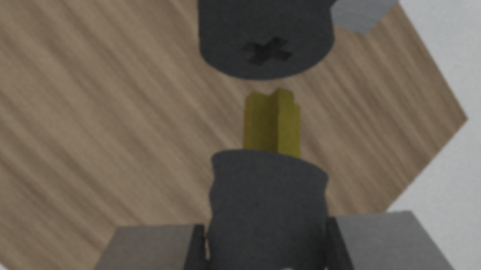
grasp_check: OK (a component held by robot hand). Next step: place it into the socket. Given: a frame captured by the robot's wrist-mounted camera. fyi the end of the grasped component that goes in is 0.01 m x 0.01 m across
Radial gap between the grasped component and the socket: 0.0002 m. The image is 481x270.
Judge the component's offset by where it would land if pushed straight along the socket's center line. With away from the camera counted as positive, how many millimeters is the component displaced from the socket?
-2.4 mm
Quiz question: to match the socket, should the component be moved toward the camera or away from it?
Away from it
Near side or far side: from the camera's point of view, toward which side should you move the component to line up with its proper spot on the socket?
Far side
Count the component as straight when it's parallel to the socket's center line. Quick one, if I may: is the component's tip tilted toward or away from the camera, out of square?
Away
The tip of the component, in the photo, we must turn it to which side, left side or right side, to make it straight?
left
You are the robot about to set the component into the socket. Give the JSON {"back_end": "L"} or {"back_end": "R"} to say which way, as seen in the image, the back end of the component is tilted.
{"back_end": "L"}
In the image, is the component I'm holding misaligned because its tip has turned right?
Yes
